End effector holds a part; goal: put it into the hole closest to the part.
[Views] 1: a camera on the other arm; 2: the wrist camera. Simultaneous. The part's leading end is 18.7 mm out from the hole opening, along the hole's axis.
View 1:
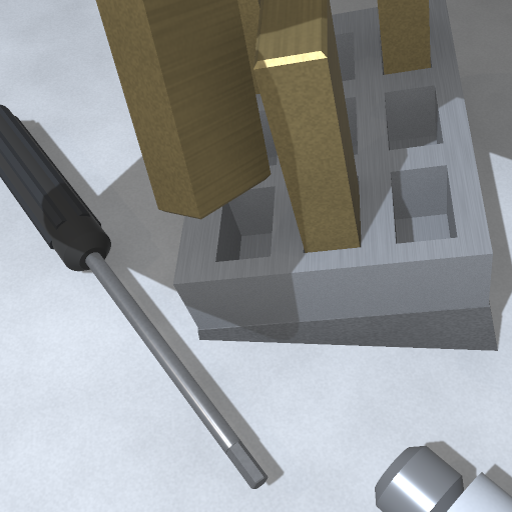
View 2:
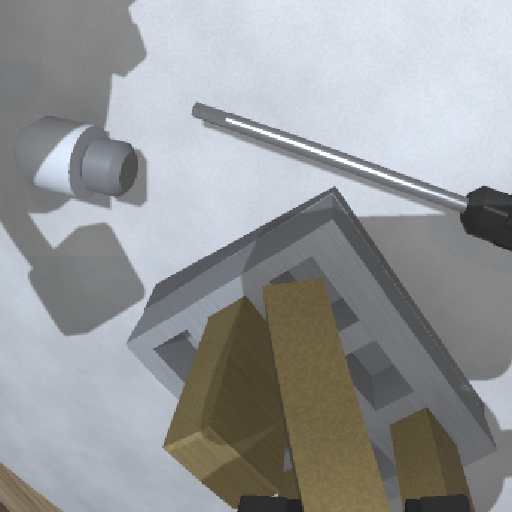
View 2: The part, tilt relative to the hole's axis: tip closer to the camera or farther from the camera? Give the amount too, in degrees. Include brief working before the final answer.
If it were straight, the part would be seen about 32° from end-on
It's seen about 50° from end-on
Its tail end leans 50 - 32 = 18° farther from the camera, so its tip points closer to the camera
Answer: closer, 18 degrees

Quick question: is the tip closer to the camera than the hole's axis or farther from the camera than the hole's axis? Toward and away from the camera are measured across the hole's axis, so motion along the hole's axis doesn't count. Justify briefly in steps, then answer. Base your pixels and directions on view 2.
View 2: tip at (294, 313), hole at (315, 301)
View 1: tip at (216, 195), hole at (246, 222)
Let g be the gap along the axis, d the offset away from view 2's camera, and s the offset to the right in view 2
s ≈ -4.7 mm
In view 2 it looks 2.8 mm out along the axis: 0.5 g + 0.86 d + 0.03 s = 2.8
In view 1 it looks -3.8 mm across the axis (right is positive): 0.84 d - 0.54 s = -3.8
Solving: g = 18.9 mm, d = -7.5 mm
Answer: closer

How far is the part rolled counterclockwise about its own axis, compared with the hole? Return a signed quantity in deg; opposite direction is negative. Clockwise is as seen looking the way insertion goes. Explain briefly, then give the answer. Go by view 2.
Across its tip, its midline runs from (270, 316) to (318, 310)
Matched to the hole, that would run from (274, 324) to (314, 302)
So it's rolled about 32° clockwise
Answer: -32

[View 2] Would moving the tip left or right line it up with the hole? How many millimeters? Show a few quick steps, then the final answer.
Tip at (294, 313), hole at (315, 301)
Gap along the axis ≈ 18.7 mm
Pushed straight in, it lands at (298, 274)
Its miss has a component of 18.5 px left
Scale that way ≈ 3.95 px/mm
Offset = 18.5 / 3.95 = 4.7 mm
Answer: right, 4.7 mm

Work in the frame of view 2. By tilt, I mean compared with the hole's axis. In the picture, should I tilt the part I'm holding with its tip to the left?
No

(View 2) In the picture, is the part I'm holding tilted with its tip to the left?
Yes

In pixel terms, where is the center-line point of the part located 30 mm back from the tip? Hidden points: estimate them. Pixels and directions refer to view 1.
(180, 46)

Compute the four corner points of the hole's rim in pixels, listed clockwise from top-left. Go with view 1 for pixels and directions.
(224, 192), (275, 186), (270, 256), (215, 262)

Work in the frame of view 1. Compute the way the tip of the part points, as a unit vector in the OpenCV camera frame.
[0.17, 0.83, 0.53]

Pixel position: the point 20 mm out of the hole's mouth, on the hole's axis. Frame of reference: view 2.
(313, 346)

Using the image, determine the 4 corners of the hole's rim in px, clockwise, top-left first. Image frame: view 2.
(268, 281), (311, 256), (360, 320), (318, 343)

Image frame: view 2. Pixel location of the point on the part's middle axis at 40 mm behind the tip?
(333, 483)

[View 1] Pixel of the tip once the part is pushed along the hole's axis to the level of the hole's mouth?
(239, 251)
